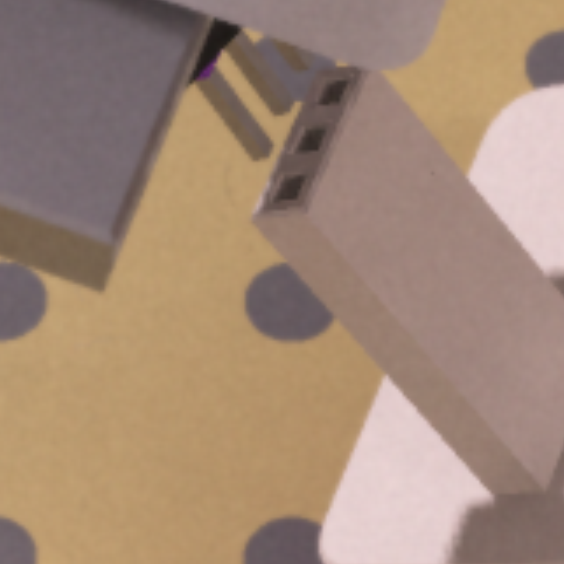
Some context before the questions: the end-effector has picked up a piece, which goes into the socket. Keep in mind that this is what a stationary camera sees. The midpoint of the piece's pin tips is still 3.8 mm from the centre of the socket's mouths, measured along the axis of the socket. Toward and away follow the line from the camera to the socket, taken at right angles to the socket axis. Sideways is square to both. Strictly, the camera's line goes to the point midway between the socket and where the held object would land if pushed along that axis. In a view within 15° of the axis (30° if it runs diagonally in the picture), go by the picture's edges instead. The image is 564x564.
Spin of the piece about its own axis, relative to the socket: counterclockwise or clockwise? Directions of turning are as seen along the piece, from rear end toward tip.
Counterclockwise
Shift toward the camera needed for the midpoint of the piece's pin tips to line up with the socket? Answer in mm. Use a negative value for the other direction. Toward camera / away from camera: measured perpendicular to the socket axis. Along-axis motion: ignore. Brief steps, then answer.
Tip at (284, 108), socket at (309, 137)
Gap along the axis ≈ 3.8 mm
Pushed straight in, it lands at (309, 137)
Its miss has a component of 0.0 px toward the camera
Scale that way ≈ 6.82 px/mm
Offset = 0.0 / 6.82 = 0.0 mm
=> 0.0
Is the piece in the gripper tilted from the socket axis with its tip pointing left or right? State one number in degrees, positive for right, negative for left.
-3
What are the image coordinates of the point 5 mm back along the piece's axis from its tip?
(253, 65)
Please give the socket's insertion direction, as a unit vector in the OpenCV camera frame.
[0.55, 0.59, 0.58]
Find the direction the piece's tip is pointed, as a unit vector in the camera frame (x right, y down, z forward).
[0.52, 0.65, 0.55]
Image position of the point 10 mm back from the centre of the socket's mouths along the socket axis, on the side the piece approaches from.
(242, 58)
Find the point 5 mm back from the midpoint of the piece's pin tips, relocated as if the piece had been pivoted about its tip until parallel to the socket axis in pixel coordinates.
(251, 68)
